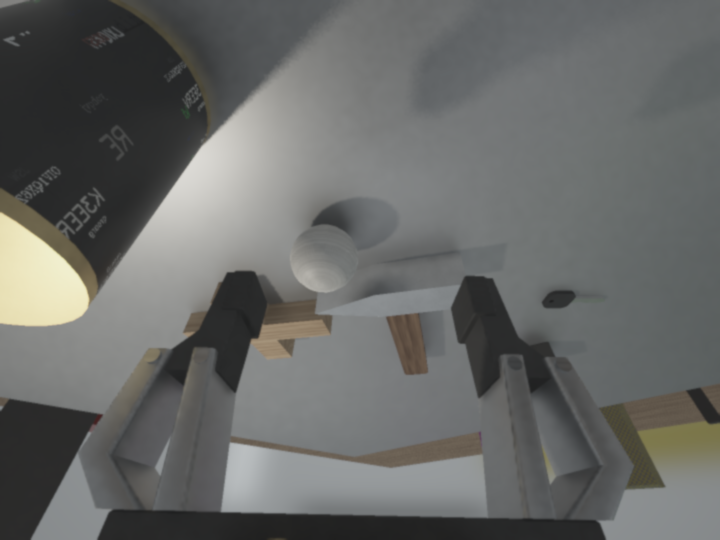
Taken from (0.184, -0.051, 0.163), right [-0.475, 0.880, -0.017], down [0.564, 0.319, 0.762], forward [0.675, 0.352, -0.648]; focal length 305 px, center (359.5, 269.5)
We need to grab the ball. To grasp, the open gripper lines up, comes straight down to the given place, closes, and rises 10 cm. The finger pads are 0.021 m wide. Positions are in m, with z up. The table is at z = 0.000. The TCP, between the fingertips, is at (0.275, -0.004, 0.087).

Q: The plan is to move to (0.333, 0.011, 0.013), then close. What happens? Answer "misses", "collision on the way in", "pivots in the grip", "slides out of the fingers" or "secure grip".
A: secure grip

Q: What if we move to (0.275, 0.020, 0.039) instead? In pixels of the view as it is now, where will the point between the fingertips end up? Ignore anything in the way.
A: (400, 232)

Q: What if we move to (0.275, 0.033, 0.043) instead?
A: (419, 247)

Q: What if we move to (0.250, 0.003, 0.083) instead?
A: (406, 253)

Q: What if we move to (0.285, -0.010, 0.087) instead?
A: (335, 298)

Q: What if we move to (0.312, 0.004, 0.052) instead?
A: (343, 278)

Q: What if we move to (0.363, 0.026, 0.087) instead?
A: (335, 374)

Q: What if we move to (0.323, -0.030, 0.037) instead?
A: (283, 252)

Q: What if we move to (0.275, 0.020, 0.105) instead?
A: (410, 344)
